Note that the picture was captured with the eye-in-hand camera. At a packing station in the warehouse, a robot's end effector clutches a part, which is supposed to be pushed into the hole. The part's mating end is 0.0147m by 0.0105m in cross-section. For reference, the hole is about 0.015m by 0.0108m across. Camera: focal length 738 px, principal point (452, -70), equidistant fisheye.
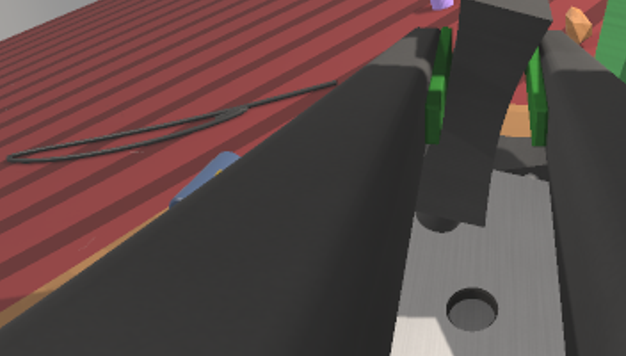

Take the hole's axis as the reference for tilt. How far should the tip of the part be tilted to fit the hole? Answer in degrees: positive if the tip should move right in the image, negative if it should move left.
+14°

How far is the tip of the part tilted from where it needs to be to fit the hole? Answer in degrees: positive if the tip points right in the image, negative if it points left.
-14°

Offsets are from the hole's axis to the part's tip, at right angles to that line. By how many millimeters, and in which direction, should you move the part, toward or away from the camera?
2.1 mm toward the camera

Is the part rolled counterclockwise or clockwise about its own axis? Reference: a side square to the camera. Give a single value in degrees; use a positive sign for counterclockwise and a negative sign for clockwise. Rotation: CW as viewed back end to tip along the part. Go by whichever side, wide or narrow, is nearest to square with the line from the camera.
5
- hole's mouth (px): (472, 308)
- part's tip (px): (437, 213)
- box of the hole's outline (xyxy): [448, 288, 495, 329]
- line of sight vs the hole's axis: 49°
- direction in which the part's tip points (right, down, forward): [-0.25, 0.95, 0.20]
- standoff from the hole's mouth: 25.2 mm
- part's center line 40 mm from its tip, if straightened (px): (437, 39)
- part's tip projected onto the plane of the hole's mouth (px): (437, 302)
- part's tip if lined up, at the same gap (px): (474, 219)
